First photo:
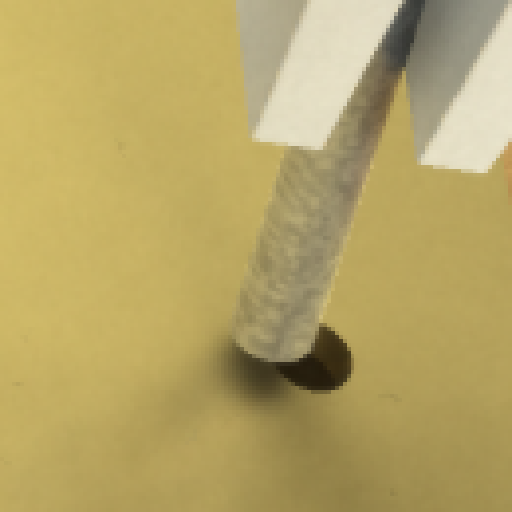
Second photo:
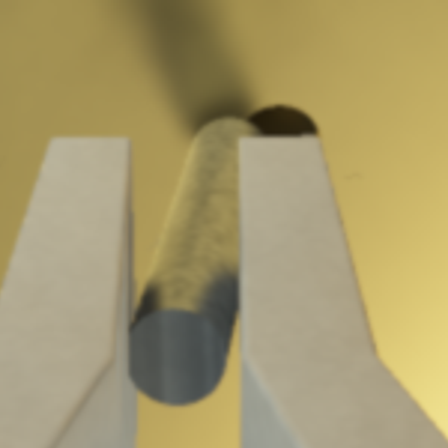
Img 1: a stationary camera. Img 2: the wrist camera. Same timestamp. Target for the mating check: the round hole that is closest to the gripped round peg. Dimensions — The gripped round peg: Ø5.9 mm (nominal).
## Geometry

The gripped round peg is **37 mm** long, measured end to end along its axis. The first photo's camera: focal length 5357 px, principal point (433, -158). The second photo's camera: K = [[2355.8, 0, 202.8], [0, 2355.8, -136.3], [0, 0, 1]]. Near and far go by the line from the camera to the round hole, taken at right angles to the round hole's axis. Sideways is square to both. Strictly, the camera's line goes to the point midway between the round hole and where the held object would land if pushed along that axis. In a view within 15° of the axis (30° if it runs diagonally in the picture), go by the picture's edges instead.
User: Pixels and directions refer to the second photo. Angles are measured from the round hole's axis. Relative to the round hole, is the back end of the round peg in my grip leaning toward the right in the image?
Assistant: No
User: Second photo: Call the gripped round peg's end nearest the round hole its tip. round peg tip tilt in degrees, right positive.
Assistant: 5
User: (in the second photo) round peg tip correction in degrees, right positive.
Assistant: -5
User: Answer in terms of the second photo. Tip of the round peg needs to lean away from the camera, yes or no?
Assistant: No
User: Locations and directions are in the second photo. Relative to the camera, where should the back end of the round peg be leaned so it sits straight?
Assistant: Away from the camera
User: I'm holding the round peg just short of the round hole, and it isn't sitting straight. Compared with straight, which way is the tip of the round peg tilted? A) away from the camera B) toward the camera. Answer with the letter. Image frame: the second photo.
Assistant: A
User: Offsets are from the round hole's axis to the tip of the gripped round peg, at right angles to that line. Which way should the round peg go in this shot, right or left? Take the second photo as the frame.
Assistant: It should go right.
